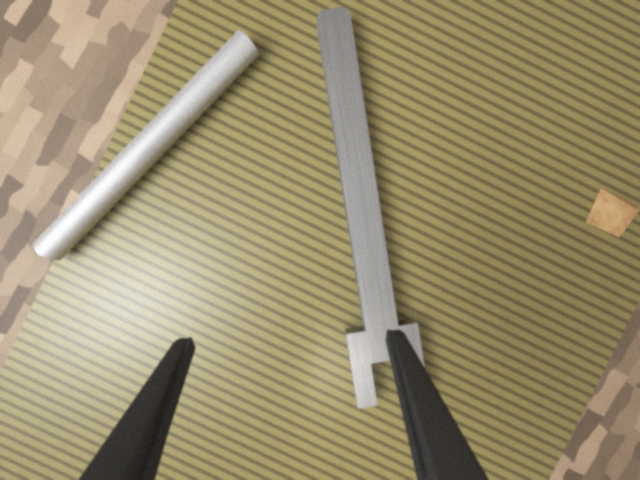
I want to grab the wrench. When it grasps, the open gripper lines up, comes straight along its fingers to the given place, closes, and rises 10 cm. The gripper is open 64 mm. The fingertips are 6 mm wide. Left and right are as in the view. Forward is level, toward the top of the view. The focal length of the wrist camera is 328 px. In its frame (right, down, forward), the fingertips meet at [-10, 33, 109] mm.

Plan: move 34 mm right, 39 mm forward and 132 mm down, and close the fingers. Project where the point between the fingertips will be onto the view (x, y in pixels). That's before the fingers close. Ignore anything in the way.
[350, 227]

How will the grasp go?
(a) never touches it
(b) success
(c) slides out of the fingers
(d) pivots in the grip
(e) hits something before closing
b

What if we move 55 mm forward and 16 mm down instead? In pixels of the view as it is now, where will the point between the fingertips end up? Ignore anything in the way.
[293, 180]

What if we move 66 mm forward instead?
[290, 139]

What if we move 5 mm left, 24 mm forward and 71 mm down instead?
[292, 253]

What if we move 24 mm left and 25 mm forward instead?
[217, 264]
